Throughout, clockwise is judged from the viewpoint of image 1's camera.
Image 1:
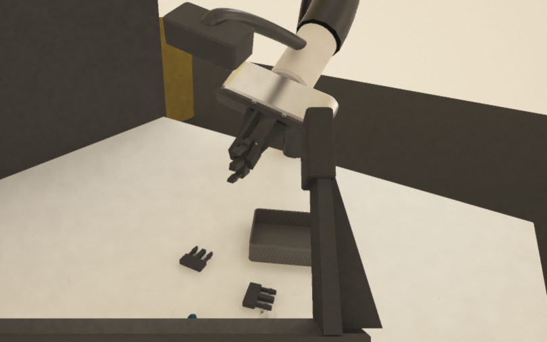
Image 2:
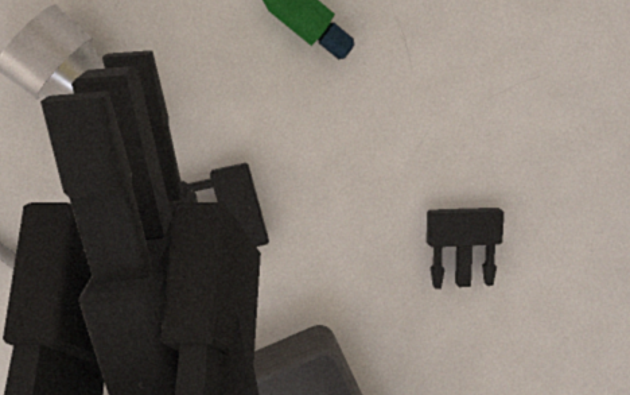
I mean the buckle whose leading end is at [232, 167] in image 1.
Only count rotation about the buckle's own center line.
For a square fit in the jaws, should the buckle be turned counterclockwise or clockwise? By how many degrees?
clockwise, 9 deg

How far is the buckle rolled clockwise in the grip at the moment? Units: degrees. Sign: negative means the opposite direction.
-9

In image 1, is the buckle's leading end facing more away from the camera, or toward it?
toward
